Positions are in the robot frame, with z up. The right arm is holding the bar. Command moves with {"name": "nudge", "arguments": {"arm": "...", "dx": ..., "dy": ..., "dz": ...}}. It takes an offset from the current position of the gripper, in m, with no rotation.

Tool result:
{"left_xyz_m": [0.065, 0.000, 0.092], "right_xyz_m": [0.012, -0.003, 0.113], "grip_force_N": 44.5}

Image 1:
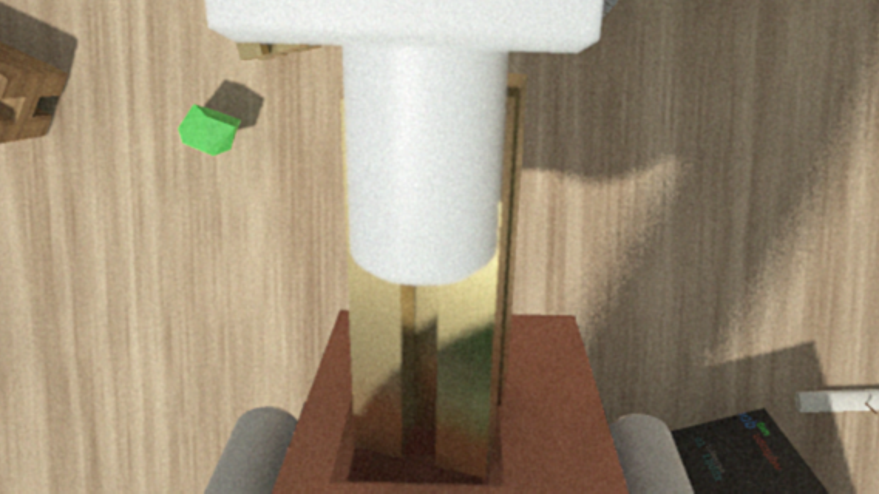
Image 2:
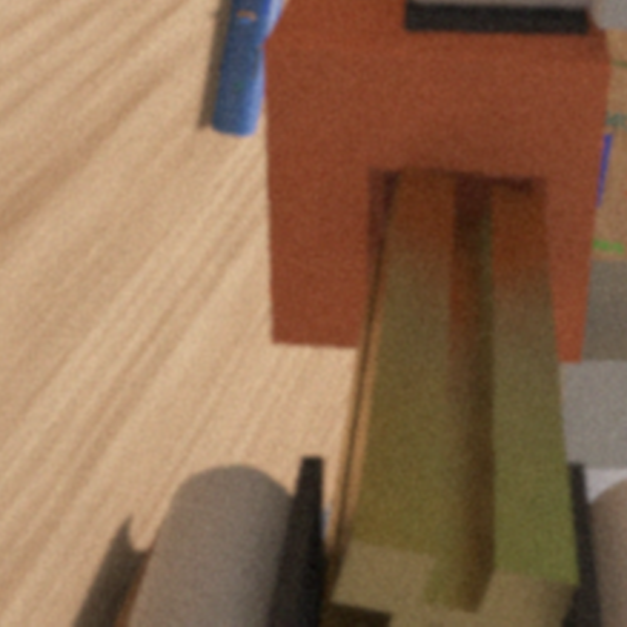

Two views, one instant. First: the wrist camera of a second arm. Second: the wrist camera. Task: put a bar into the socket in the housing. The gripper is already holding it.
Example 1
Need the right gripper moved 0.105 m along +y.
{"name": "nudge", "arguments": {"arm": "right", "dx": 0.000, "dy": 0.105, "dz": 0.000}}

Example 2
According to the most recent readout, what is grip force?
44.5 N
